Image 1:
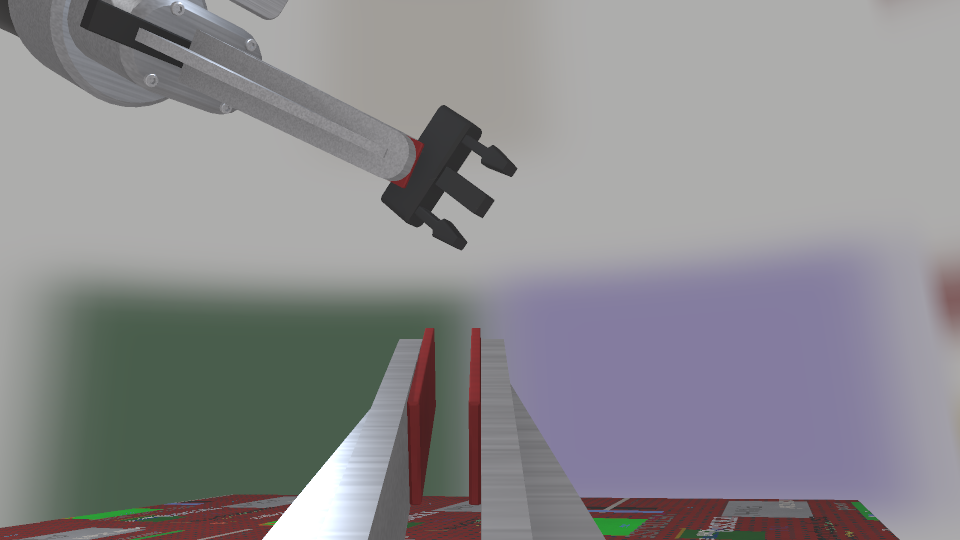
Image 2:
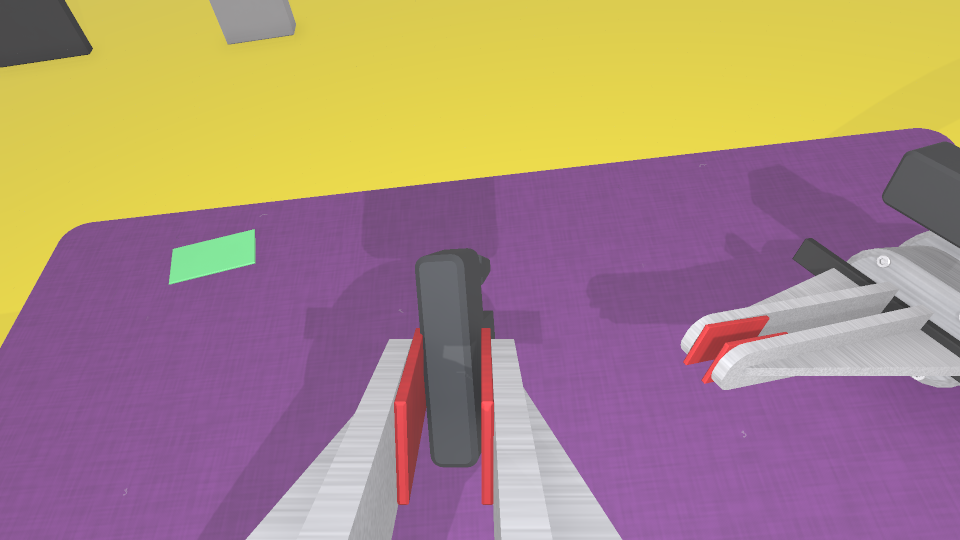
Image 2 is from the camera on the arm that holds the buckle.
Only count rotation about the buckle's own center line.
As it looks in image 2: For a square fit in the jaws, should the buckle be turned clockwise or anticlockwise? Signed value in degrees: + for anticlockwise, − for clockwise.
-4.3

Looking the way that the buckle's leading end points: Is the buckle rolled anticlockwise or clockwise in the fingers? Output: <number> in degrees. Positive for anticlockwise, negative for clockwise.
4.3

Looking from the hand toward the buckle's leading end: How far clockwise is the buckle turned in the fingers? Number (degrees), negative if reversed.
-4.3

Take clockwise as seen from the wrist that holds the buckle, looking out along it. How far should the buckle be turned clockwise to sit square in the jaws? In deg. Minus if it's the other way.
4.3

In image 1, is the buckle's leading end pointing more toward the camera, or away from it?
toward
